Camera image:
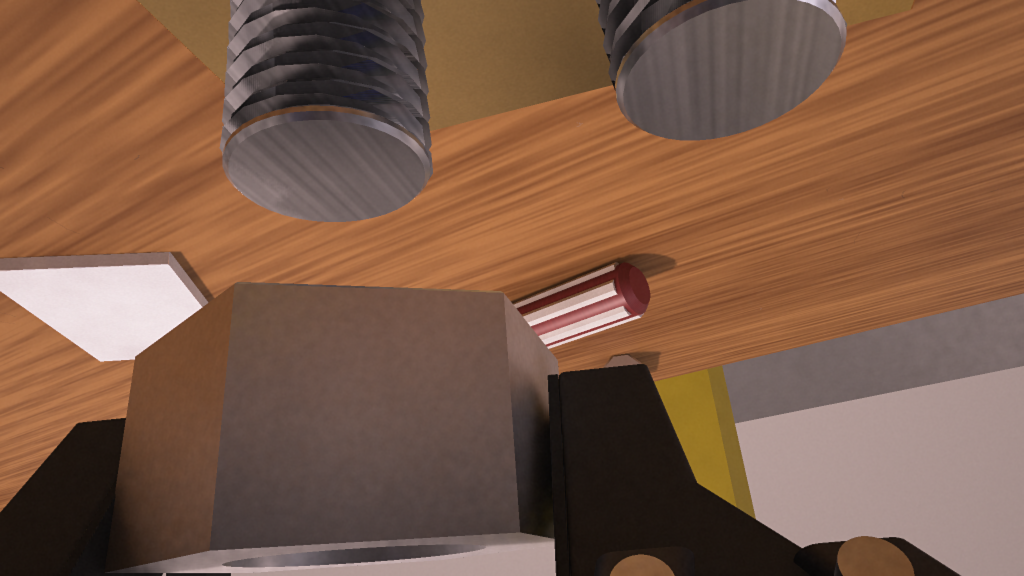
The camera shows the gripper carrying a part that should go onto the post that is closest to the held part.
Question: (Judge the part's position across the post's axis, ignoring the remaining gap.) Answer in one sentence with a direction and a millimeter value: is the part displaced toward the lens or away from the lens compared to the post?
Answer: It is displaced 3 mm away from the lens.
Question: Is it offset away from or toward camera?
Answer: Away
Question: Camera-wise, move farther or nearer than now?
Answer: Nearer
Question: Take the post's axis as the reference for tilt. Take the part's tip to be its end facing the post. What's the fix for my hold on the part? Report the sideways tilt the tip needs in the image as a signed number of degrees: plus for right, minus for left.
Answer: -2°
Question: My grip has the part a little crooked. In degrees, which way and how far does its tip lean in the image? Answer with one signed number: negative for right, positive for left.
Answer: -2°
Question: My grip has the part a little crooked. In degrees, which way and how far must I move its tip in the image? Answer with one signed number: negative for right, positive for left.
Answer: 2°
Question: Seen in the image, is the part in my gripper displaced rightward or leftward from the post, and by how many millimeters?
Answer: Rightward, 3 mm
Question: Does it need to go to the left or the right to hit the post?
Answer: left
